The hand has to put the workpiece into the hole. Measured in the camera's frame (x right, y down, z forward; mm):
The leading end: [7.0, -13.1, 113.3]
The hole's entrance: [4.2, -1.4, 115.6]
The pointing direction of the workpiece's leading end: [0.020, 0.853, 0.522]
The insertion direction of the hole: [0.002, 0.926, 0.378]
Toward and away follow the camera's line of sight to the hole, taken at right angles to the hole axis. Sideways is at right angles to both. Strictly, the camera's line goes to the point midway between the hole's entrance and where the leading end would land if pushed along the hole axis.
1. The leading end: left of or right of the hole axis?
right
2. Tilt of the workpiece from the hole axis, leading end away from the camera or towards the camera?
away
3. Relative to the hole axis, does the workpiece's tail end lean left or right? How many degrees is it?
left, 0.5°
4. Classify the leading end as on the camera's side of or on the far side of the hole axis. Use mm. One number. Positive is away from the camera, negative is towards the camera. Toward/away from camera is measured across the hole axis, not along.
2.5
